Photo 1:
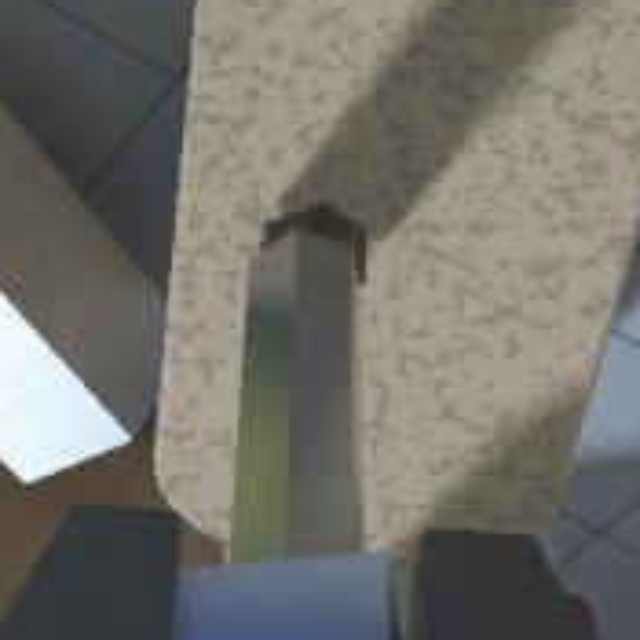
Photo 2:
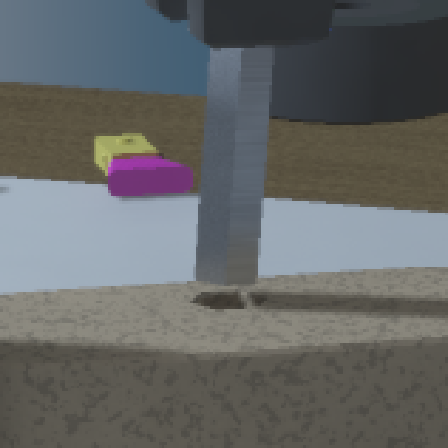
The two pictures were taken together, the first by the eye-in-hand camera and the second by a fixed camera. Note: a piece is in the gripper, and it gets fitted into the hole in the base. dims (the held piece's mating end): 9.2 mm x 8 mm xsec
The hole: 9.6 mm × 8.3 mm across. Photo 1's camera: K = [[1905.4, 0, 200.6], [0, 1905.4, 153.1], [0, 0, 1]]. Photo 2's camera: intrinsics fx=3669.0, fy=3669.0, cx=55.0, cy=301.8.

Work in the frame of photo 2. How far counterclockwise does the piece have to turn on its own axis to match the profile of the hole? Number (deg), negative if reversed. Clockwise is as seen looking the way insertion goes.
-15
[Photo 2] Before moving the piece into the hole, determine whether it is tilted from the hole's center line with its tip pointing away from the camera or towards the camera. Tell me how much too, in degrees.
Towards, 1°
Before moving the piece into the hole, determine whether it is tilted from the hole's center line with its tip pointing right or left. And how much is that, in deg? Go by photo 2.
Left, 4°
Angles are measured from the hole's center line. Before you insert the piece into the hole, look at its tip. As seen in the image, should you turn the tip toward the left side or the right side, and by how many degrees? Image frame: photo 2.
The right side, 4 degrees
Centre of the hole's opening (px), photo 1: [316, 253]
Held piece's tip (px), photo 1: [304, 277]
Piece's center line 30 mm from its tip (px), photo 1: [297, 554]
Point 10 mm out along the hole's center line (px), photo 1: [313, 340]
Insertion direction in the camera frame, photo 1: [0.07, -0.60, 0.79]
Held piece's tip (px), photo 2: [225, 277]
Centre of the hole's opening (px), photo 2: [228, 300]
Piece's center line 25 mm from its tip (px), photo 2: [239, 84]
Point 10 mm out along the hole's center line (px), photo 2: [228, 223]
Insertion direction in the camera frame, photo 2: [0.02, 0.97, 0.25]
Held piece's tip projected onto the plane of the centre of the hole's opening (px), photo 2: [225, 298]
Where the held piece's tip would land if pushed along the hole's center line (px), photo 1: [305, 254]
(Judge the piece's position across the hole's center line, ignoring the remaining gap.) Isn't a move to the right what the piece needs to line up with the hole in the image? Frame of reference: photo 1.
Yes
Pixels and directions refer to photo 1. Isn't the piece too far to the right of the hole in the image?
No
